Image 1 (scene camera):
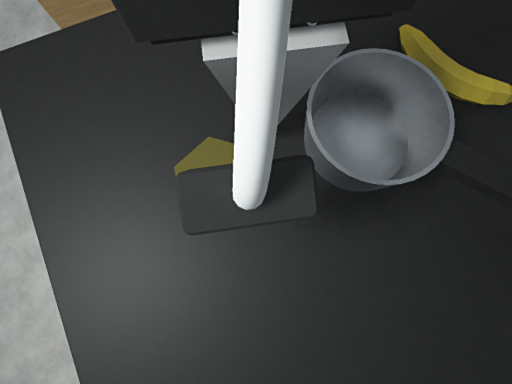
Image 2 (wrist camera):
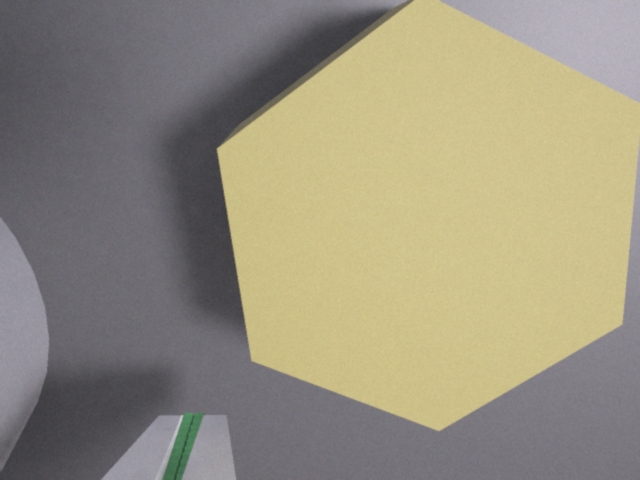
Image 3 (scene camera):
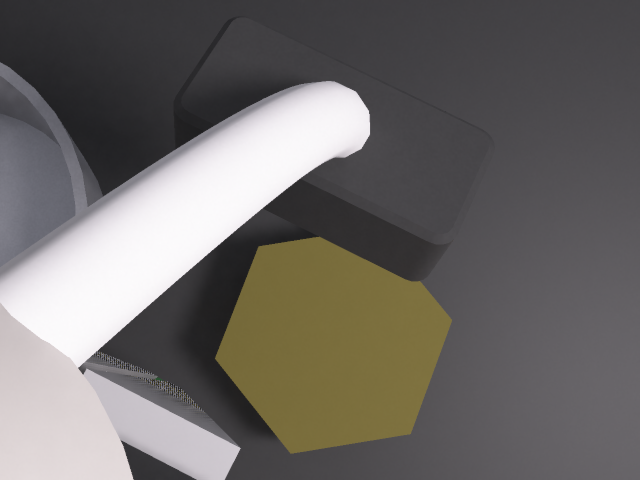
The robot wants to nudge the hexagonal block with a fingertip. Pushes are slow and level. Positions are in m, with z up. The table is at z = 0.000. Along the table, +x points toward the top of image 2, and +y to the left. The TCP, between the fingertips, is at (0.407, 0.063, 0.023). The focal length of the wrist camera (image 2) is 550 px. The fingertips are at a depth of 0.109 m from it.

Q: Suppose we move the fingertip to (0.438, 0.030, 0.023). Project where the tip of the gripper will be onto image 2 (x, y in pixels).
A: (366, 287)

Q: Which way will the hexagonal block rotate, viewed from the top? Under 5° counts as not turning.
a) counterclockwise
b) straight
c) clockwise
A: b
